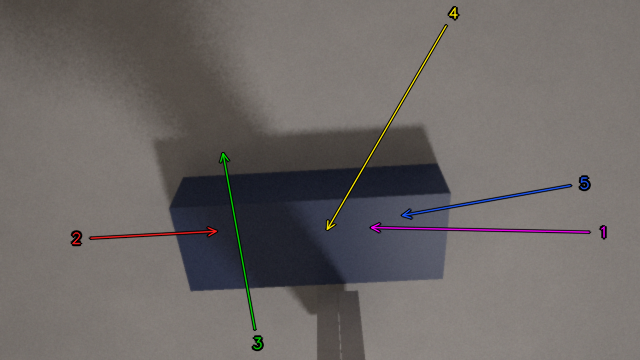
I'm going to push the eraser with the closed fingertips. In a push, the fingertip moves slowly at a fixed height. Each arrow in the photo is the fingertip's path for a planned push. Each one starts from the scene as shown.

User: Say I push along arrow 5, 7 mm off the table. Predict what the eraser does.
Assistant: It slides along with almost no turn.

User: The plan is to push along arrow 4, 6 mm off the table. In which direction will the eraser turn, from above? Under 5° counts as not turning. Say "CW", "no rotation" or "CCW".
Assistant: CW

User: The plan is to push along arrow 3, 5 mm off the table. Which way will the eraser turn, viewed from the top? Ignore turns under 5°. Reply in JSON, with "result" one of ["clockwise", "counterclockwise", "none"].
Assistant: {"result": "clockwise"}
